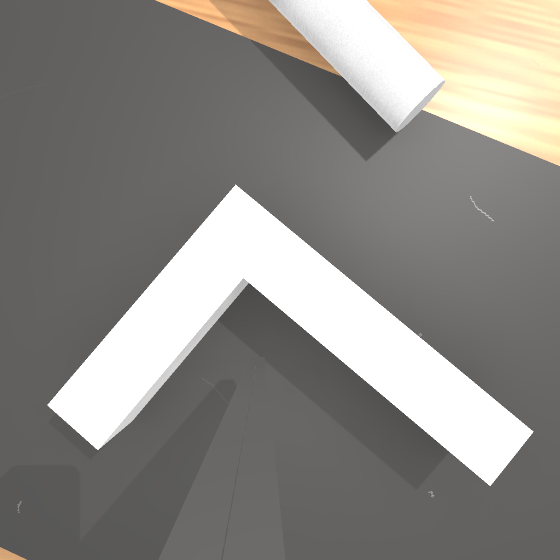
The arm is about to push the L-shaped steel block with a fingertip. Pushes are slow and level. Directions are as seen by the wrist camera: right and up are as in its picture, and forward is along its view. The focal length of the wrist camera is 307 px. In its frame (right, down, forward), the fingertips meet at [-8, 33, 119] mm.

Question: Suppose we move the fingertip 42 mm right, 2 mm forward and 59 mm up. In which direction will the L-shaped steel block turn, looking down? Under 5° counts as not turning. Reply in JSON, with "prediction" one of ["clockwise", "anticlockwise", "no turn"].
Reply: {"prediction": "no turn"}

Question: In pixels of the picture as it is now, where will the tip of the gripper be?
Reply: [365, 213]

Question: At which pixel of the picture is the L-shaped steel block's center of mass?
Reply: [280, 330]

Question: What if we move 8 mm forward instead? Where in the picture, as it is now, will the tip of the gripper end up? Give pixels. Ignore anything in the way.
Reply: [259, 359]

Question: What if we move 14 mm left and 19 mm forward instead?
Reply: [230, 352]

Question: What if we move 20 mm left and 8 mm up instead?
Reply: [207, 342]
